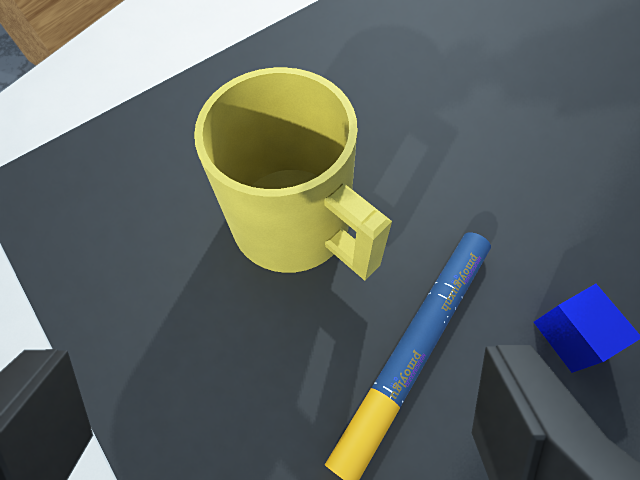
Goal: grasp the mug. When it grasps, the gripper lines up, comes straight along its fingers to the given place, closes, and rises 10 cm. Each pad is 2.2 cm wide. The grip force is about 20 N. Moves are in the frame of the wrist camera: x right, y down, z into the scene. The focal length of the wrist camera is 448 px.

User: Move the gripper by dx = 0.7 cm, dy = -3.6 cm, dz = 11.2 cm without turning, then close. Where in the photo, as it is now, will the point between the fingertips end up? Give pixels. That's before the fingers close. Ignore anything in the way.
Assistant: (318, 227)

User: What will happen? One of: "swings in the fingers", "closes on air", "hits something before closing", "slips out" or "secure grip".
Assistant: secure grip

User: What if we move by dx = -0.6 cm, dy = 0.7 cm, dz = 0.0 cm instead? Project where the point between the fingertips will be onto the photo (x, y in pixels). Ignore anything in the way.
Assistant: (249, 429)

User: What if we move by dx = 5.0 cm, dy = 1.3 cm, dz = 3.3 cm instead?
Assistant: (471, 397)

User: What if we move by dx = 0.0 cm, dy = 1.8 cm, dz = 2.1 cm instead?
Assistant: (286, 438)
